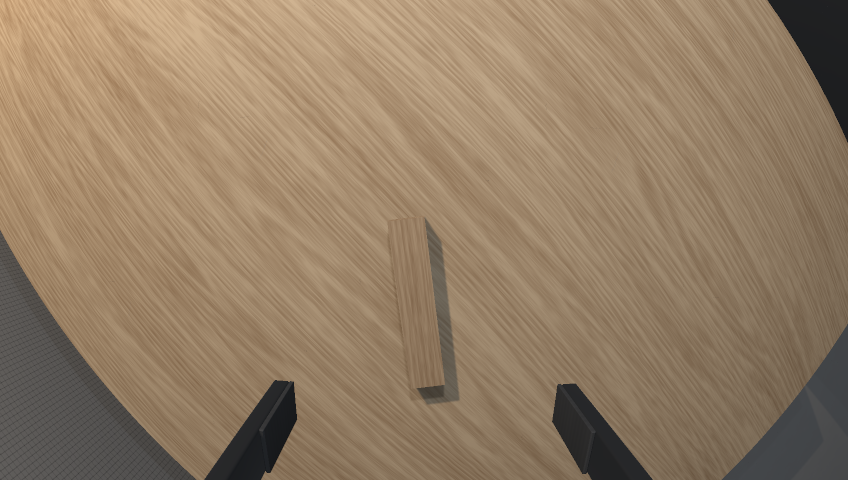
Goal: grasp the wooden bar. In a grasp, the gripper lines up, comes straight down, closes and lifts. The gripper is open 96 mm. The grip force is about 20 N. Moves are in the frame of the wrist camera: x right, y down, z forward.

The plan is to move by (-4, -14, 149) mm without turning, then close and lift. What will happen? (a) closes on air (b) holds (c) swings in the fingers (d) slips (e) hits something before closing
a
